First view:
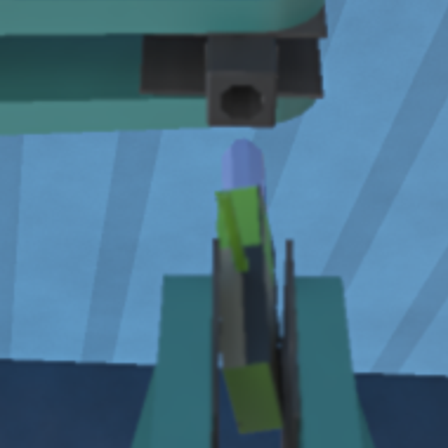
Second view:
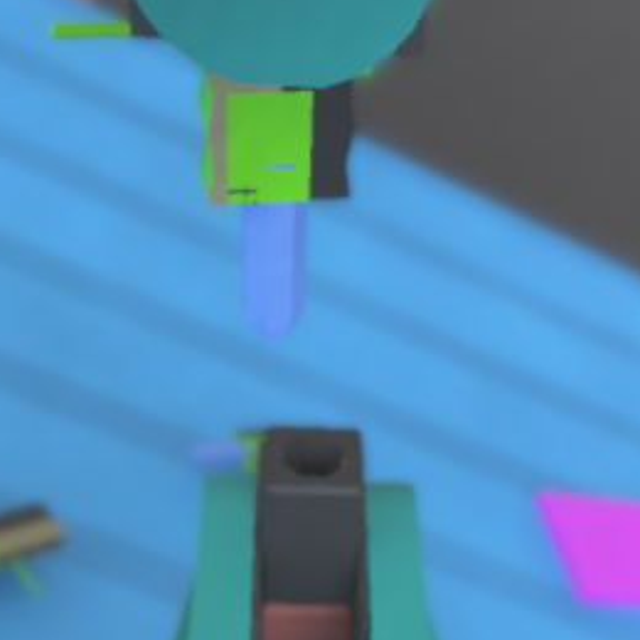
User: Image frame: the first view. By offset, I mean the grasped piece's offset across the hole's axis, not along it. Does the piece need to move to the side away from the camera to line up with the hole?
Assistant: Yes
